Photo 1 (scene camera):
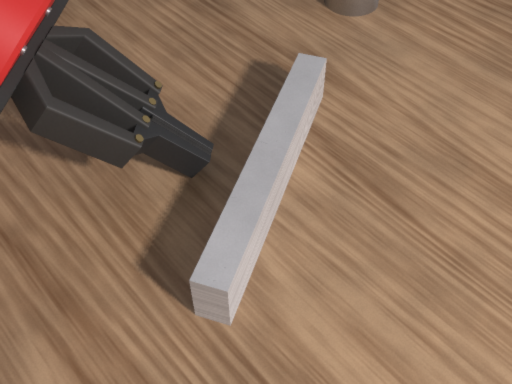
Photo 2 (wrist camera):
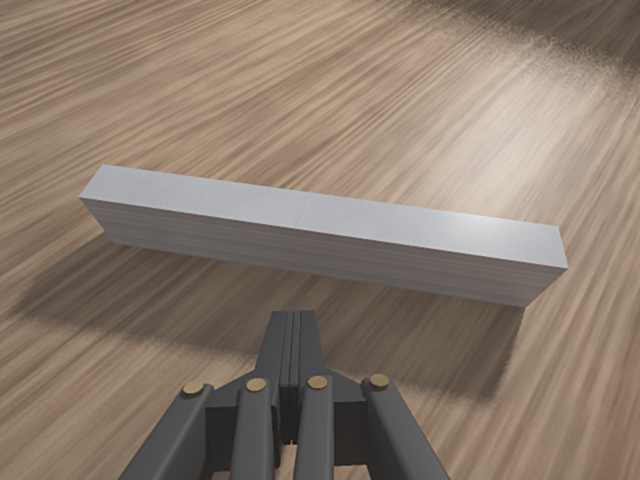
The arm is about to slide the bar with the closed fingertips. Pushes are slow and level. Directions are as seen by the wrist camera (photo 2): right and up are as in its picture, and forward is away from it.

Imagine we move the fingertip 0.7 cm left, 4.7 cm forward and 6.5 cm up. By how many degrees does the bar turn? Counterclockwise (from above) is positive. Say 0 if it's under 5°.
-20

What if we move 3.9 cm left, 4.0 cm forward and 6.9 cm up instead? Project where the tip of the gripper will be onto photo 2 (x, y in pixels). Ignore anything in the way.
(218, 168)

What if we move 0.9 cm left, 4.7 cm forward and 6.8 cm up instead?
(282, 172)
